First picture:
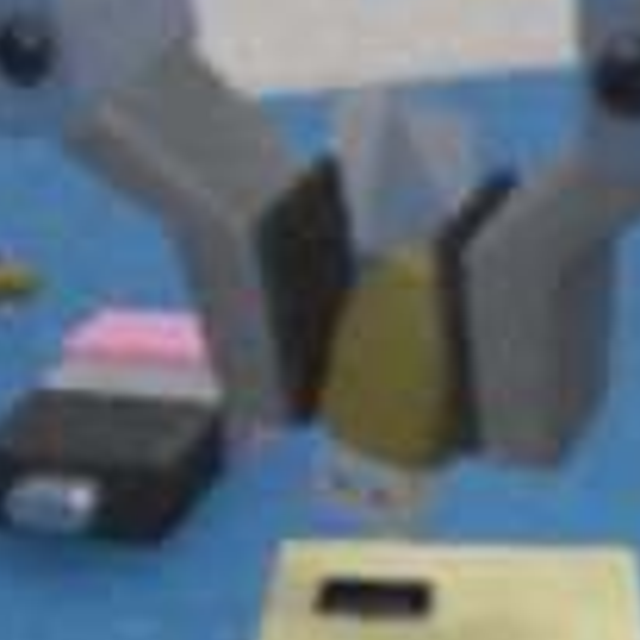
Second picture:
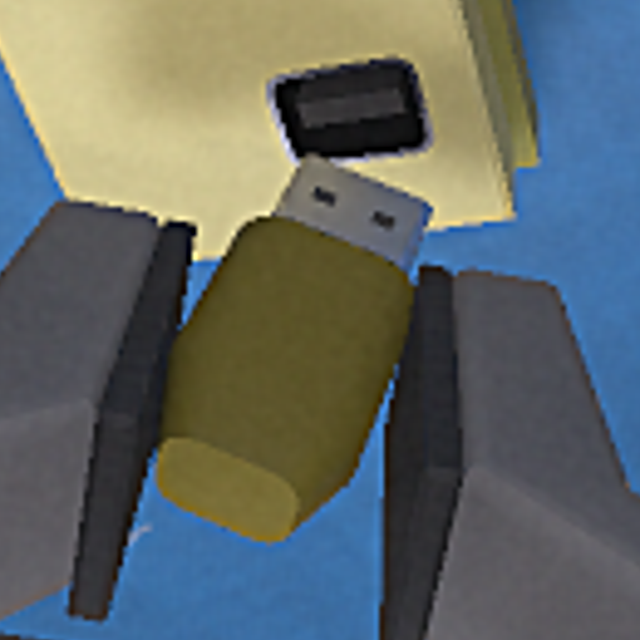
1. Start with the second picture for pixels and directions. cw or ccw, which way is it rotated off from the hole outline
cw
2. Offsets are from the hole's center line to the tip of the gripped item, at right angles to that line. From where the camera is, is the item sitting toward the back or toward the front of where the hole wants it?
back
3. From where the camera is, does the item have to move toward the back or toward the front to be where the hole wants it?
front
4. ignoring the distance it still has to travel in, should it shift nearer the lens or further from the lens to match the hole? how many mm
nearer the lens, 3 mm
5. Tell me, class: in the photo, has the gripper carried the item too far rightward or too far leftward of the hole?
It has carried it too far rightward.
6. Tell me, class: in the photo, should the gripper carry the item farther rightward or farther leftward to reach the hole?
It should carry it farther leftward.
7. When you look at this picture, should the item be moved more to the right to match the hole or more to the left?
left
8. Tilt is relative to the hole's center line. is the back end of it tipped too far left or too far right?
left
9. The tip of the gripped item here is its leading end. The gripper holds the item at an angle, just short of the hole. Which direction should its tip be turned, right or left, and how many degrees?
Left, 12 degrees
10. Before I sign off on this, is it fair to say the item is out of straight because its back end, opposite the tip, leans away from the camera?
Yes
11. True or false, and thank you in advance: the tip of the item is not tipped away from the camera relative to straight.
True
